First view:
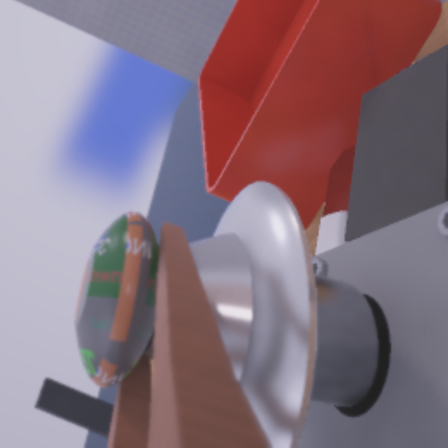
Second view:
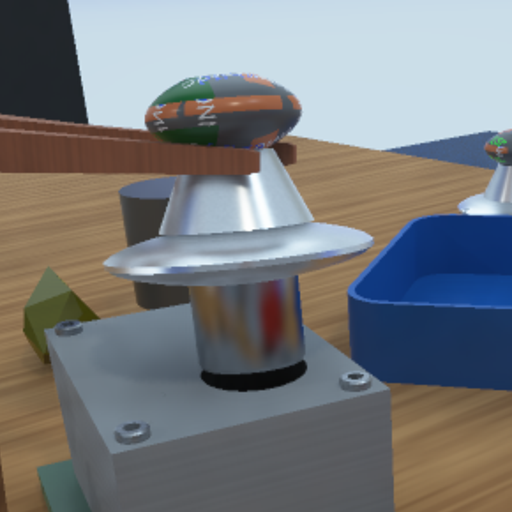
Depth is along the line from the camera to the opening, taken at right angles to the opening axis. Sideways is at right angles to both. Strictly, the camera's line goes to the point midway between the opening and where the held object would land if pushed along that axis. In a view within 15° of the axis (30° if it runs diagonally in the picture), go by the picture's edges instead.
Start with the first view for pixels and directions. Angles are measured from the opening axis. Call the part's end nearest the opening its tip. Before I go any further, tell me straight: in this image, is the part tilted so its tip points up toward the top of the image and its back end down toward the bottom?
Yes
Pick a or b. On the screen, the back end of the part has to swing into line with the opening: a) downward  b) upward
b
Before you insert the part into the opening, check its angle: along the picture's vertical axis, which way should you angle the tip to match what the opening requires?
Down
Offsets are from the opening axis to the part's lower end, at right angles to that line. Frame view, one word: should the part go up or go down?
down
